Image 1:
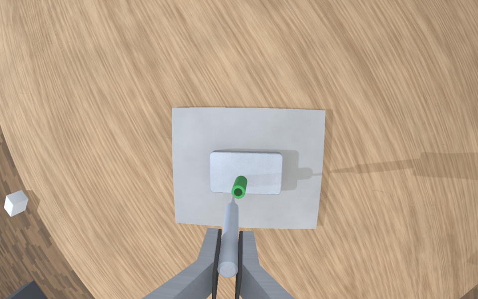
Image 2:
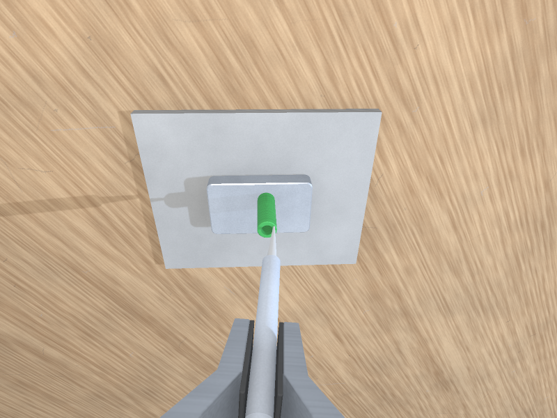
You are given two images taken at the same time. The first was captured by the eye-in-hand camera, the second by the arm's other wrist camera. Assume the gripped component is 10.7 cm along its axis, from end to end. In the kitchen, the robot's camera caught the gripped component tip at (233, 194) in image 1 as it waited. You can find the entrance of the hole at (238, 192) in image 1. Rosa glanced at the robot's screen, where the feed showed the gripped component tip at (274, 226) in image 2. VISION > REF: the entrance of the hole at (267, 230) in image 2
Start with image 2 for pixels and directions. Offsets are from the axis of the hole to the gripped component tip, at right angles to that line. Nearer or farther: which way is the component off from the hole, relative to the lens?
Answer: Nearer
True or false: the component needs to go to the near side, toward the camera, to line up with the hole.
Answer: False
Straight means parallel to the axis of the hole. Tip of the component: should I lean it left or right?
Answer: Left.
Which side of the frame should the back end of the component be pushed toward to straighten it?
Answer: Right
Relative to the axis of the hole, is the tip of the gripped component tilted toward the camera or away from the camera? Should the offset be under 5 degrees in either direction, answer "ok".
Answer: ok
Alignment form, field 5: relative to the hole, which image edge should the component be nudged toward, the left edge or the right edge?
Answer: Left edge
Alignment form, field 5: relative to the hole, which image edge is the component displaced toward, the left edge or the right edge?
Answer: Right edge
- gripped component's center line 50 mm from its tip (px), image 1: (231, 219)
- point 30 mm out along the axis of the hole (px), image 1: (234, 205)
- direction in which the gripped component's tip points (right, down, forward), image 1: [0.00, -0.15, 0.99]
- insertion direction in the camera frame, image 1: [0.08, -0.14, 0.99]
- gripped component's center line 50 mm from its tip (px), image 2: (269, 290)
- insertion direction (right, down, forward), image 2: [-0.05, -0.54, 0.84]
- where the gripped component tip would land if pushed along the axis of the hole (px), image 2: (274, 226)
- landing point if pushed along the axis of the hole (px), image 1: (233, 194)
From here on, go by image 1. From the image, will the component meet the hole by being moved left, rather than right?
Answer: No
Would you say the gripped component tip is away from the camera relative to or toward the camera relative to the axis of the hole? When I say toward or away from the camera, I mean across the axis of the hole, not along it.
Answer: away
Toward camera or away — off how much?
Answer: 3 mm away from the camera.
